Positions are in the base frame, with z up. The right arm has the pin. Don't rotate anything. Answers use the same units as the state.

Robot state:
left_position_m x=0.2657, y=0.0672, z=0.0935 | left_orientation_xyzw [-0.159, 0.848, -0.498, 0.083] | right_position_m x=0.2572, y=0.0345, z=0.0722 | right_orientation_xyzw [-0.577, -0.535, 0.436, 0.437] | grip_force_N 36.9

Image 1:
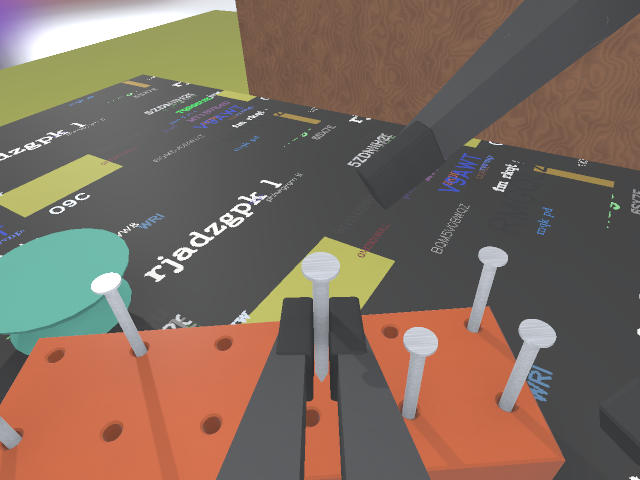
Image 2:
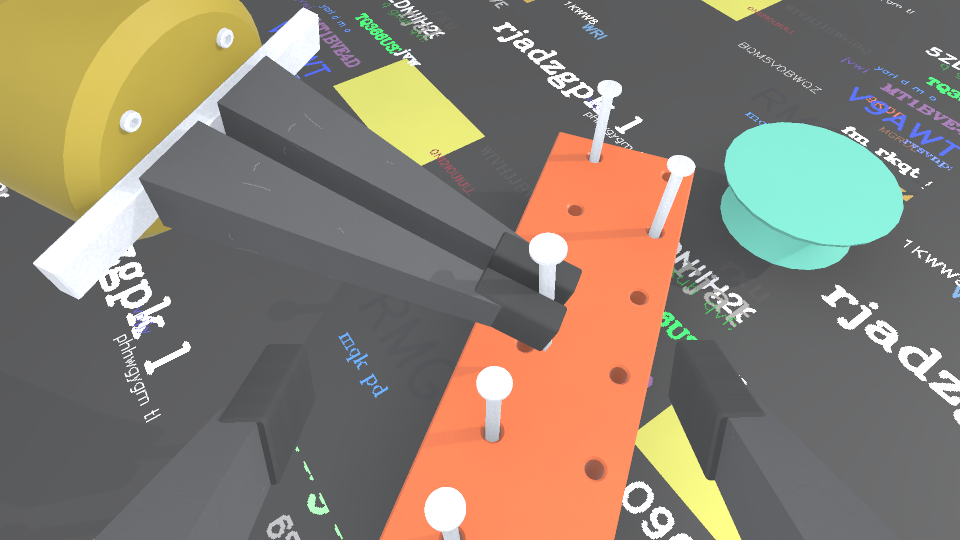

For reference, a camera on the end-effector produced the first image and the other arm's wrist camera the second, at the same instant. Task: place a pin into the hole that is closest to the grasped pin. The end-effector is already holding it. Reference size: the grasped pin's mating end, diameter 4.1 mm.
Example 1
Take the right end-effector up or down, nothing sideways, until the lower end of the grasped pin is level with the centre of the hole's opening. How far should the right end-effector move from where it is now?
x=0.0000, y=0.0000, z=-0.0078
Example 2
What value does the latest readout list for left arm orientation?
[-0.159, 0.848, -0.498, 0.083]
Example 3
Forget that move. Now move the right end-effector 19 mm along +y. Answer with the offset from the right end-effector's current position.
x=0.0000, y=0.0190, z=0.0000
